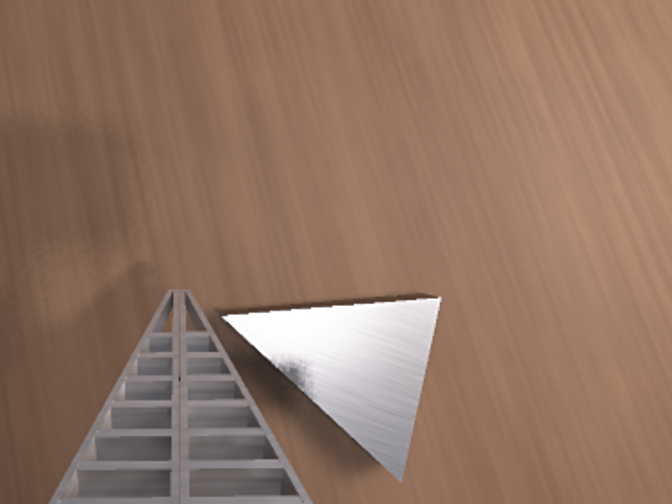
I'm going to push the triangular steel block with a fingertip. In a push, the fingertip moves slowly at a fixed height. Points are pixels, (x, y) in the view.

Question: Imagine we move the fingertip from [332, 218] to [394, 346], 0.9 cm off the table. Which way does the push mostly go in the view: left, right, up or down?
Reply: down

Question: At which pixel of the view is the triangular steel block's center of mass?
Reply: [347, 358]

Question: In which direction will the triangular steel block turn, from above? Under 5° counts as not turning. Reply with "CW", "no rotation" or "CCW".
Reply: CW
